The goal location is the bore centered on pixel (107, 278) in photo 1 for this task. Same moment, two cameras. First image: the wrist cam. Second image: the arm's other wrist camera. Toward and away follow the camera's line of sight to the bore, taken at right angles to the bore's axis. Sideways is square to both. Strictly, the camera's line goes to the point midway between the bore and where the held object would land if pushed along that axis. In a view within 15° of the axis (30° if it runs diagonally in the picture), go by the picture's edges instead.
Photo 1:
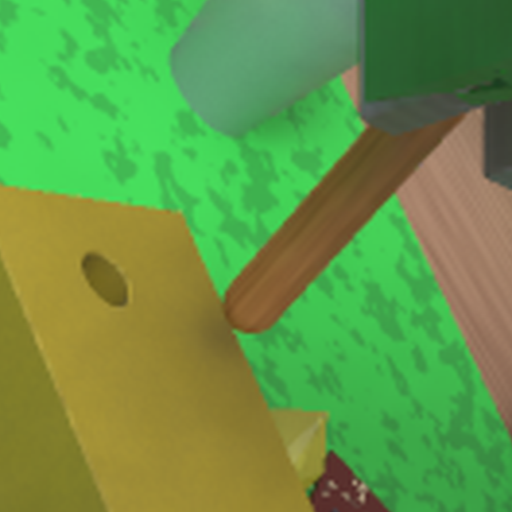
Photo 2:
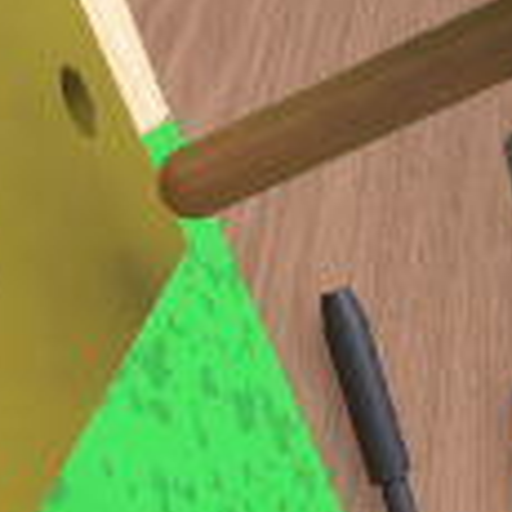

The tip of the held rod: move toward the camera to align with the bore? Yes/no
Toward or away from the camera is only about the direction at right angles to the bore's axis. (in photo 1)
yes
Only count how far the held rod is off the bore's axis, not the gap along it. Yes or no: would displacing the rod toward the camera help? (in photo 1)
Yes
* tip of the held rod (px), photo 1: (234, 323)
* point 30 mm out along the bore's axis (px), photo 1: (304, 103)
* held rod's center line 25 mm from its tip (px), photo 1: (386, 153)
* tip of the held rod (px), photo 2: (161, 197)
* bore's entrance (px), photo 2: (80, 101)
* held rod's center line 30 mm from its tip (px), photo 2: (480, 49)
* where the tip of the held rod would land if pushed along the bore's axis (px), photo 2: (90, 224)
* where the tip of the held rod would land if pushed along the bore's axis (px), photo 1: (189, 359)
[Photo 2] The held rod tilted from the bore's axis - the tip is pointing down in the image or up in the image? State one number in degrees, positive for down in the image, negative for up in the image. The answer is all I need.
+4
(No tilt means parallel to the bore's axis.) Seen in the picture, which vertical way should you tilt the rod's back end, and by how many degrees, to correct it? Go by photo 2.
Down, 4°
